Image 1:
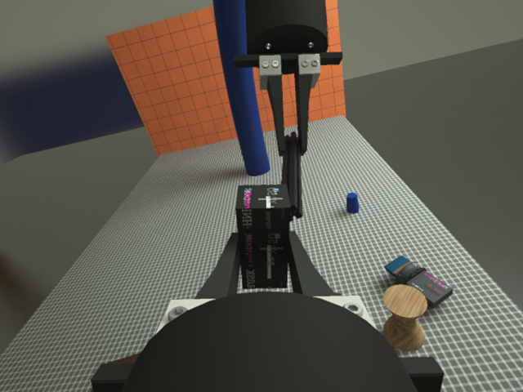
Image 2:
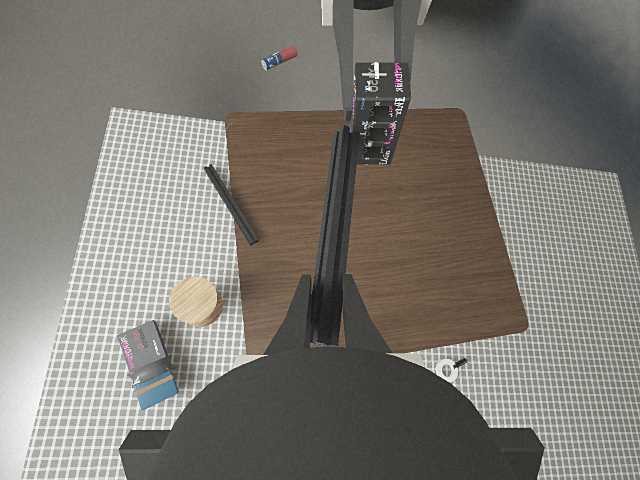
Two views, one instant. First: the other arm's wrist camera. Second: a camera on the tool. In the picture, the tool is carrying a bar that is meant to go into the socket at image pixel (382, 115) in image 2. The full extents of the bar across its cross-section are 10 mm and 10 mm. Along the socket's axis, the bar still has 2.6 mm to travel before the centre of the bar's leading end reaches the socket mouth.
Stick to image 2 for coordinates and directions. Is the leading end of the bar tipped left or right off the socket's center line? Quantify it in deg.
right, 6°

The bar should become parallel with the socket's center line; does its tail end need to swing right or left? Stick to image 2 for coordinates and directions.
right

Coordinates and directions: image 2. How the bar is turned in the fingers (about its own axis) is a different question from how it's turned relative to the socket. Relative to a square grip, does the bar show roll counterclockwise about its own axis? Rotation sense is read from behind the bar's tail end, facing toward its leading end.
no

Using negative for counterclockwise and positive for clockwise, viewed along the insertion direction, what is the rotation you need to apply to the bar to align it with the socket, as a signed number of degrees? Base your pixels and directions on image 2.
-31°

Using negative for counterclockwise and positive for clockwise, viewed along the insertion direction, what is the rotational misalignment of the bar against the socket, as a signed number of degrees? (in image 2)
+31°

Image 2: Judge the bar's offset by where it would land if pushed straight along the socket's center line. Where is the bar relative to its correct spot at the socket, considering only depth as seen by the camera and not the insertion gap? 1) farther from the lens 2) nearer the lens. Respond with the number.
1

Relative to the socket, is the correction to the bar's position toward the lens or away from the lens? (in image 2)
Toward the lens

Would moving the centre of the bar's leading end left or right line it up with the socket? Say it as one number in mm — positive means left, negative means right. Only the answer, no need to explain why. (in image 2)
-18.4

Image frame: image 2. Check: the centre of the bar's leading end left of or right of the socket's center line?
left

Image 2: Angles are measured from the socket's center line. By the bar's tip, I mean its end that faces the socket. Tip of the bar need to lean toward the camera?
Yes
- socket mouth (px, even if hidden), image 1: [260, 201]
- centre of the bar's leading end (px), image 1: [290, 214]
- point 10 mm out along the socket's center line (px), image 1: [260, 191]
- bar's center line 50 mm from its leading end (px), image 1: [291, 170]
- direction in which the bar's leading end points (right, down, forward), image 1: [-0.09, 0.57, -0.81]
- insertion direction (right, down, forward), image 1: [0.01, 0.55, -0.84]
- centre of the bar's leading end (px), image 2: [346, 133]
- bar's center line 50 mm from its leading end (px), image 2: [336, 219]
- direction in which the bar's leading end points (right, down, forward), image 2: [0.12, -0.92, 0.37]
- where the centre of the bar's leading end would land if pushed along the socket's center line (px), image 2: [346, 129]
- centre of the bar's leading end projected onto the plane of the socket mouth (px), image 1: [291, 216]

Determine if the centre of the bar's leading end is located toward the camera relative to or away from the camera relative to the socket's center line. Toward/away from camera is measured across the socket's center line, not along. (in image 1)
away

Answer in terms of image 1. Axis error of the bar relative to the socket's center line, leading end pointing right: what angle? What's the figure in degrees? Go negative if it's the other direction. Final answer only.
-6

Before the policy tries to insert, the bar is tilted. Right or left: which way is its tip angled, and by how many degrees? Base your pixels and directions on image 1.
Left, 6 degrees
